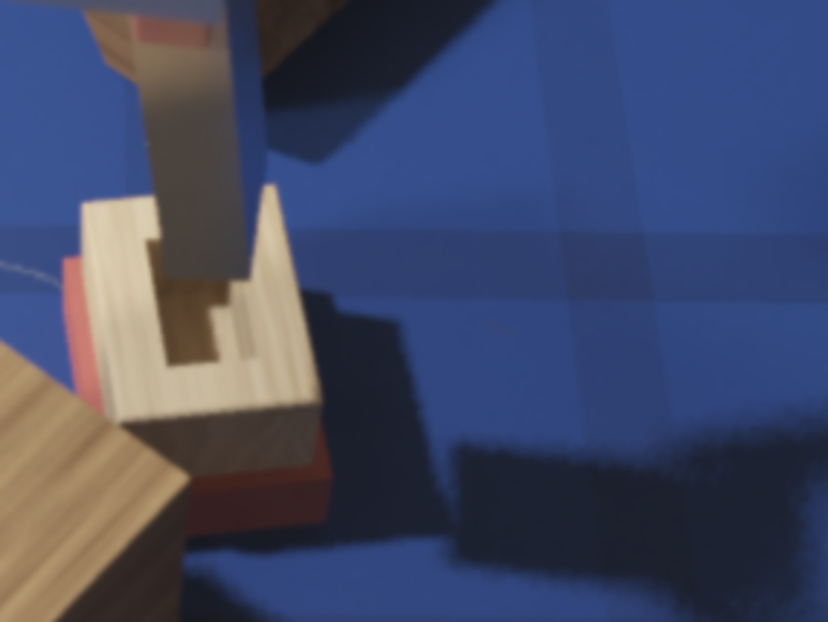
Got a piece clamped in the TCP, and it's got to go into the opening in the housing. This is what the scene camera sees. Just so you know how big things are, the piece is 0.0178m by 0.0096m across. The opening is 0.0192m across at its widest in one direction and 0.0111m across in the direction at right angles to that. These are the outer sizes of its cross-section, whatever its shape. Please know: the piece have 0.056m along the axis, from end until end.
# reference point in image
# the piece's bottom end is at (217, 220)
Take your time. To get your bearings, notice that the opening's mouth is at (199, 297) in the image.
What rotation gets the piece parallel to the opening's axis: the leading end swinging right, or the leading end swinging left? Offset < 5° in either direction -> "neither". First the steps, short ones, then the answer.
Leading end at (217, 220)
20 mm back along its center line: (204, 98)
If it were straight, that would be at (227, 107)
The difference has a component of 24.4 px left
At about 9.46 px/mm, that's 24.4 / 9.46 = 2.6 mm
Its top leans asin(2.6 / 20) = 7° that way, so its leading end points right
Final answer: Left
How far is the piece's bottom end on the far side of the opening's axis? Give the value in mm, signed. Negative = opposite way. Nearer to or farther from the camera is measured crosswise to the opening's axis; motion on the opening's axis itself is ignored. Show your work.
Leading end at (217, 220), opening at (199, 297)
Gap along the axis ≈ 24.9 mm
Pushed straight in, it lands at (206, 344)
Its miss has a component of 45.7 px closer to the camera
Scale that way ≈ 6.8 px/mm
Offset = 45.7 / 6.8 = 6.7 mm
Final answer: -6.7
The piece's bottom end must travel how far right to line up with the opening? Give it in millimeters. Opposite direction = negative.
-1.3
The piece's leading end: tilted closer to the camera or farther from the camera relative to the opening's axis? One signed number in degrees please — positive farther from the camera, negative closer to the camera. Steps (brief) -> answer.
If it were straight, the piece would be seen about 37° from end-on
It's seen about 41° from end-on
Its top leans 41 - 37 = 4° farther from the camera, so its leading end points closer to the camera
Final answer: -4
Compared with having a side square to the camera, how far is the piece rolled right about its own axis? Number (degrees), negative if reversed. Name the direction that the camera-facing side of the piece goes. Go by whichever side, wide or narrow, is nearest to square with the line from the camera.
-11
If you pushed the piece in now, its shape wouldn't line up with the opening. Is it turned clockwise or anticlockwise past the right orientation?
It's turned clockwise past it.
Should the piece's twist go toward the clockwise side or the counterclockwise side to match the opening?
counterclockwise
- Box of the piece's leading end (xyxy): [164, 160, 268, 284]
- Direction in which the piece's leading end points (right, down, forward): [0.13, 0.63, 0.77]
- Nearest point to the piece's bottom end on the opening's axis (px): (210, 172)
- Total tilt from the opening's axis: 8°
